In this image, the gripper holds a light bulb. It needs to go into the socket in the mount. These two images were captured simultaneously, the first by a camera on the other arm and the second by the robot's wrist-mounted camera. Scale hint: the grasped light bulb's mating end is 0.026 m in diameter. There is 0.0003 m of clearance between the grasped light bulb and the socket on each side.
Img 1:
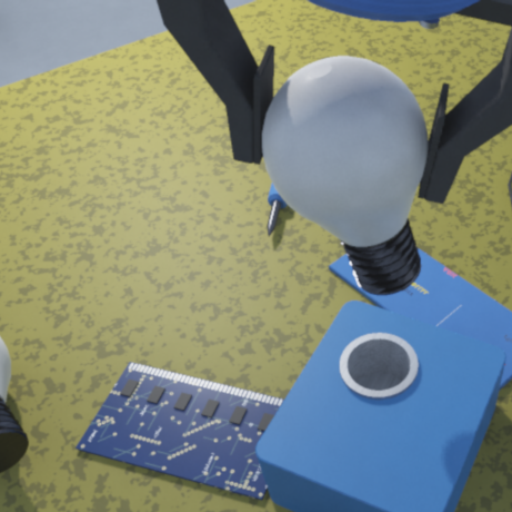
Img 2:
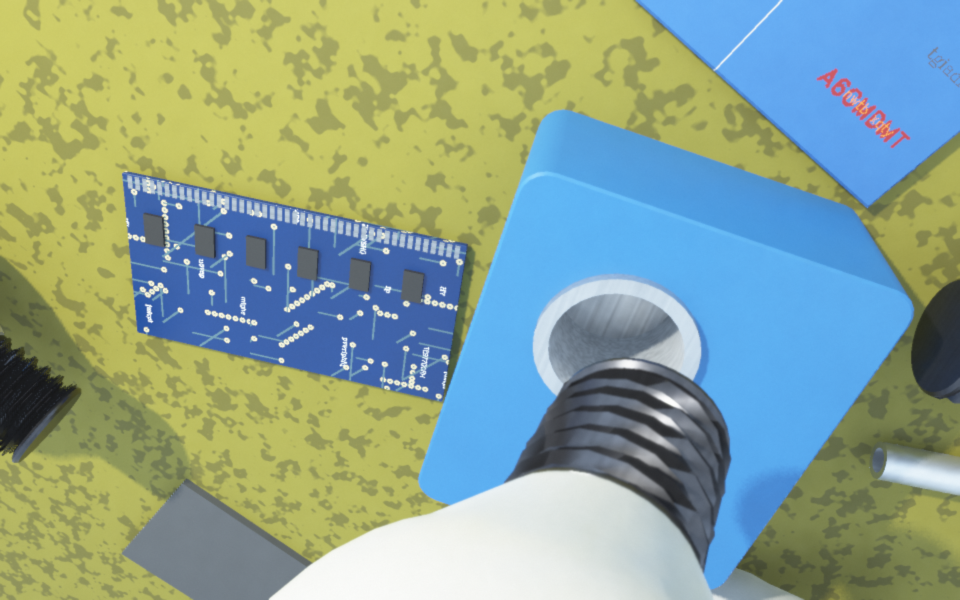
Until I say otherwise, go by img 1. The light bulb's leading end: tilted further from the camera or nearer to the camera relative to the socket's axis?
Nearer
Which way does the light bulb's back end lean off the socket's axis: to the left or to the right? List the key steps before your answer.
Leading end at x=389, y=272
50 mm back along its center line: x=352, y=164
If it were straight, that would be at x=388, y=164
The difference has a component of 36.6 px to the left
At about 3.1 px/mm, that's 36.6 / 3.1 = 11.8 mm
Its back end leans asin(11.8 / 50) = 14° that way, so its leading end points to the right
Final answer: Left
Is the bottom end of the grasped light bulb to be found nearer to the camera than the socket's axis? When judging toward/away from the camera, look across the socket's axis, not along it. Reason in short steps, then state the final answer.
Img 1: leading end at x=389, y=272, socket at x=378, y=363
Img 2: leading end at x=640, y=430, socket at x=615, y=352
Let g be the gap along the axis, d the offset away from img 1's camera, and s the offset to the right in img 1
s ≈ 5.0 mm
In img 1 it looks 34.5 mm out along the axis: 0.58 g + 0.81 d - 0.01 s = 34.5
In img 2 it looks 11.0 mm out along the axis: 0.55 g - 0.83 d - 0.07 s = 11.0
Solving: g = 40.9 mm, d = 13.4 mm
Final answer: No
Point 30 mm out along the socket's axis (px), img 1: x=377, y=317
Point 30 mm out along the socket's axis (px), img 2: x=611, y=453
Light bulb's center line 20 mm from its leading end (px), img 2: x=601, y=526
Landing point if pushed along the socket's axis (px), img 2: x=637, y=292
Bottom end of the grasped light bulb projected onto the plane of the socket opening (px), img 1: x=390, y=338
